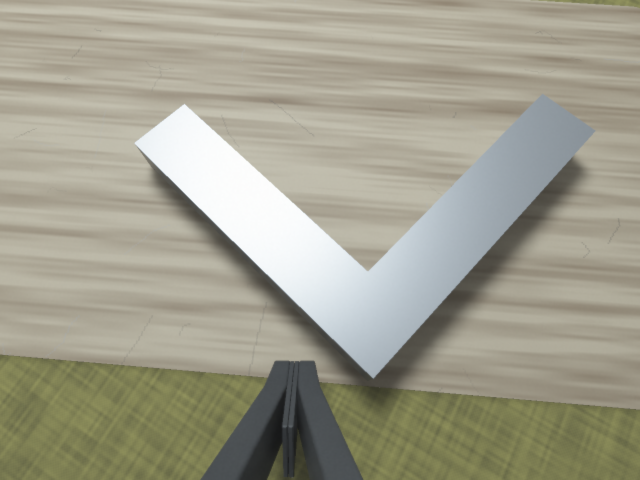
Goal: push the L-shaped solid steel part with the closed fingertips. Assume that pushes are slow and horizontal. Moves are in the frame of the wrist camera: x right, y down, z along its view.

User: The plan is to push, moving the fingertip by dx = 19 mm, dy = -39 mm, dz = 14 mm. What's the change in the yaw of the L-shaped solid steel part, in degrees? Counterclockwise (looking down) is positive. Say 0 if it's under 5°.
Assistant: 0

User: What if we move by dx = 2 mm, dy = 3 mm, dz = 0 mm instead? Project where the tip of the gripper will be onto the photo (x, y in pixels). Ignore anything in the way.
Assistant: [299, 388]

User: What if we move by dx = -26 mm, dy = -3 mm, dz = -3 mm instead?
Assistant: [228, 377]

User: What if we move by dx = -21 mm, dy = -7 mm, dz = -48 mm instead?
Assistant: [213, 409]
